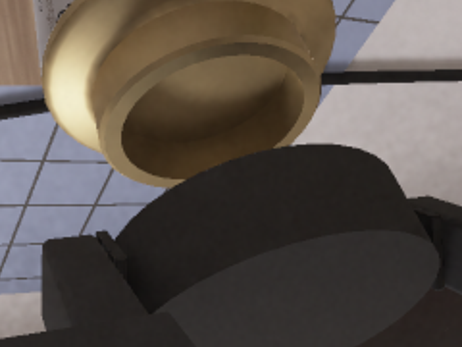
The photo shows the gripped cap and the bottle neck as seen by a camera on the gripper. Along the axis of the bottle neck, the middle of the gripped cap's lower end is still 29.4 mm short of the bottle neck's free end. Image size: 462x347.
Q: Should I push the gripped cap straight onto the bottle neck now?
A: Yes. It's lined up and straight, so guide it straight on.

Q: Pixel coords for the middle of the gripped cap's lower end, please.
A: [254, 237]

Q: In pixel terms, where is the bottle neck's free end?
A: [215, 122]

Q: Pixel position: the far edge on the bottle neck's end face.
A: [234, 177]

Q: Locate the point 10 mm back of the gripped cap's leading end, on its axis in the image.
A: [271, 286]

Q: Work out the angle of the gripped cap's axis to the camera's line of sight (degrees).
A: 65

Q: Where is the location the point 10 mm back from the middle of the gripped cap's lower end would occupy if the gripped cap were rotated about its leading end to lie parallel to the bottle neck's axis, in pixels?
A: [271, 286]

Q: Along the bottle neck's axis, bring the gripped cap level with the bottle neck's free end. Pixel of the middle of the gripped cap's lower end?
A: [214, 122]

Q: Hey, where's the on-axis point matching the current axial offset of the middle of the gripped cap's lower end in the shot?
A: [255, 237]
